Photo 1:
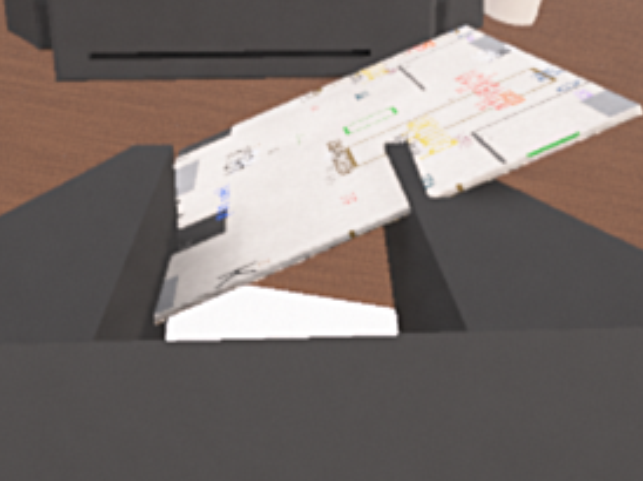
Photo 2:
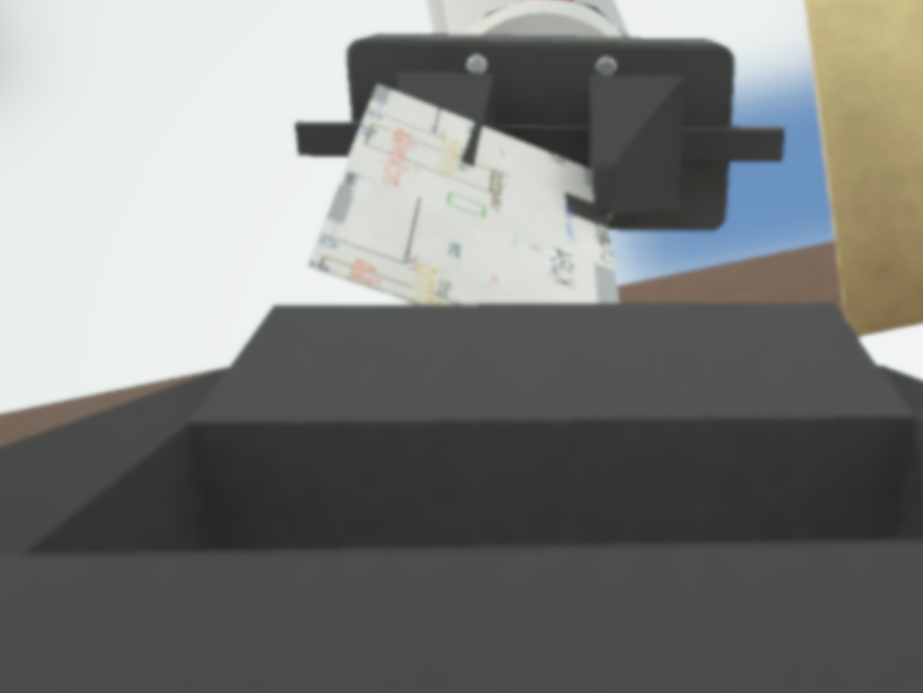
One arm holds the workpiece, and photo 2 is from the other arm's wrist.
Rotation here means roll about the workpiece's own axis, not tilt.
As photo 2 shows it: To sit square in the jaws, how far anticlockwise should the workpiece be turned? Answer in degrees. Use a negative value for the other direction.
+23

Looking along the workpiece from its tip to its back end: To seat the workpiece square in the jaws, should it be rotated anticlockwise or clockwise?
Anticlockwise

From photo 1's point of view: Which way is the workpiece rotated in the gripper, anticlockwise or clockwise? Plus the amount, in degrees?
Anticlockwise, 23 deg

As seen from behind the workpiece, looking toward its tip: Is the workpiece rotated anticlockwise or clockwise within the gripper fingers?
Anticlockwise
